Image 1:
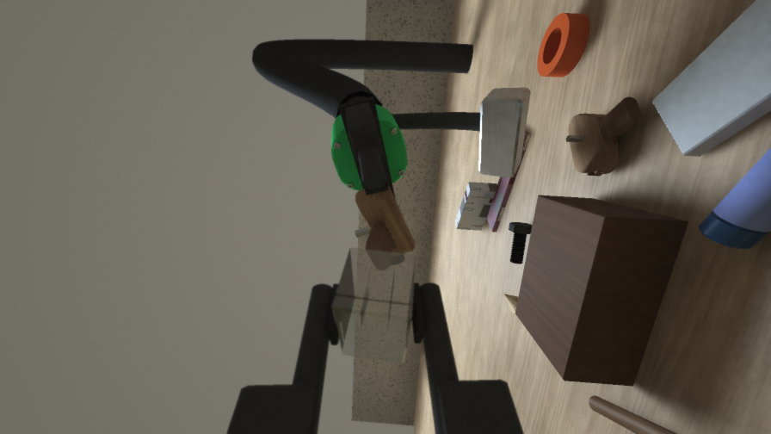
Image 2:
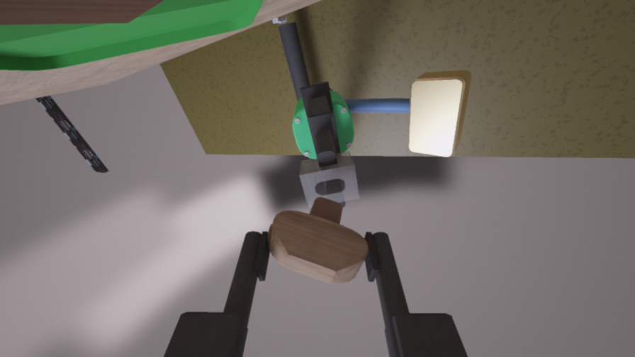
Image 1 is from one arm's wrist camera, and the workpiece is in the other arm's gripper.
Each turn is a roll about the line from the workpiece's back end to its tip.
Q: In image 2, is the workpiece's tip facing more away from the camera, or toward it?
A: Away
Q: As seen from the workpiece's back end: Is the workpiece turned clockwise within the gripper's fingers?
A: Yes
